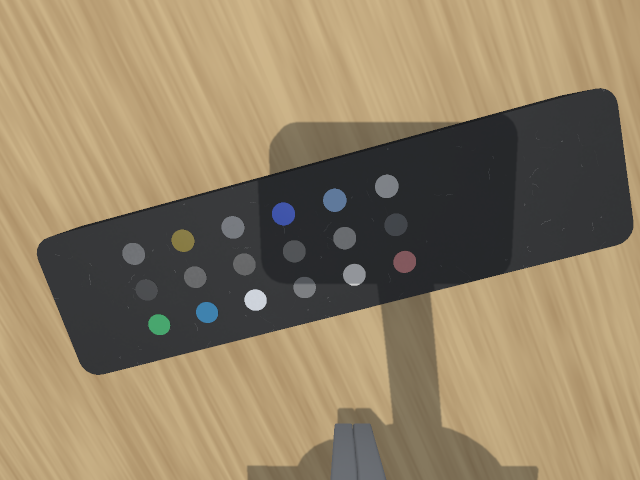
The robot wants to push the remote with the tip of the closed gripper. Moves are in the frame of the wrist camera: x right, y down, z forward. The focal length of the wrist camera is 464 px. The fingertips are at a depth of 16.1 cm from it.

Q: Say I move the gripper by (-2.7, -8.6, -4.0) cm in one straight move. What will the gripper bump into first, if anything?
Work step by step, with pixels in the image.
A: Path of the gripper's tip: (352, 439) to (260, 175)
Height above the table: 1.4 cm to 3.6 cm
Nothing is in the way.
Answer: Nothing

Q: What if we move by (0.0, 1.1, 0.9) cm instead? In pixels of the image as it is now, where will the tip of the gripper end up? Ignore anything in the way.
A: (350, 458)

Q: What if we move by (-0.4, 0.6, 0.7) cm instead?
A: (340, 448)
